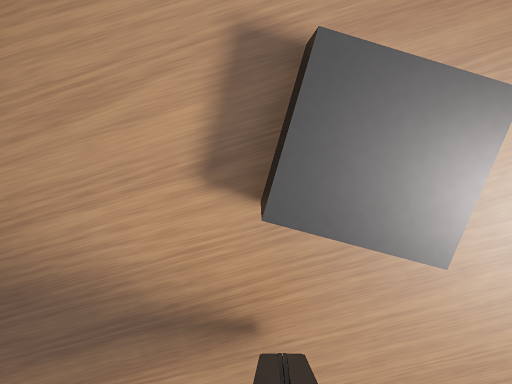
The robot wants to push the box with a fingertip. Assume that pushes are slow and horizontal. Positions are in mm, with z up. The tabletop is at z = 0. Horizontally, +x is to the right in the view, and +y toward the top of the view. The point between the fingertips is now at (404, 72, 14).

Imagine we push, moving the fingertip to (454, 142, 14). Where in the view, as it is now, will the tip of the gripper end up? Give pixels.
(443, 165)

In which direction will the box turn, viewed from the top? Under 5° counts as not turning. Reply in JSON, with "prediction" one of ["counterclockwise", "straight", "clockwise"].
{"prediction": "counterclockwise"}

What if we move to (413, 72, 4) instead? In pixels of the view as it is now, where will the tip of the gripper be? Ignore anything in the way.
(302, 340)

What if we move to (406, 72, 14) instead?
(286, 357)

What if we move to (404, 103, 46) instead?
(293, 339)

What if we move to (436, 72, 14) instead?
(370, 357)
